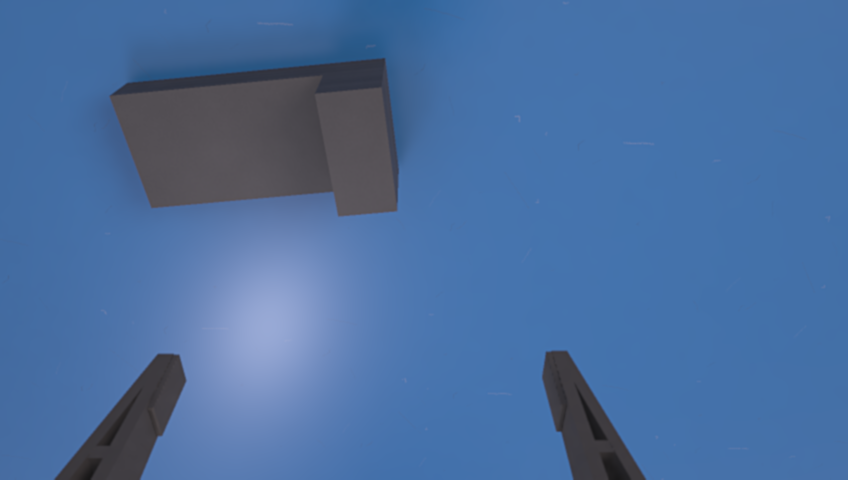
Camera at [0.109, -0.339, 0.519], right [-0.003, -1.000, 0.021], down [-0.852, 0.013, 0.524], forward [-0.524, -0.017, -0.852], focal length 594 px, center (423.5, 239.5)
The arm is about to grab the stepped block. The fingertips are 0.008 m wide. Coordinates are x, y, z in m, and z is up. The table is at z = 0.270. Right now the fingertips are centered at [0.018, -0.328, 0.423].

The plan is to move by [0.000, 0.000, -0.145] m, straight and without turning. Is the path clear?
No.

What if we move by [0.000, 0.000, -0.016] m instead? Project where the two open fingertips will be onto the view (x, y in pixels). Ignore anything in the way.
[204, 320] and [530, 318]

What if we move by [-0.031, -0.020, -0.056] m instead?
[321, 315] and [561, 313]

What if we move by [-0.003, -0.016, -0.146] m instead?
[332, 131] and [513, 131]

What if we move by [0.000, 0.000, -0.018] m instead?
[207, 315] and [529, 313]

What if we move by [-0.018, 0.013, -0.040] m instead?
[194, 315] and [465, 313]

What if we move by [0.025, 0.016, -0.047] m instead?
[160, 171] and [458, 171]

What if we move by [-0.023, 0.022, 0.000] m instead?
[109, 441] and [439, 438]
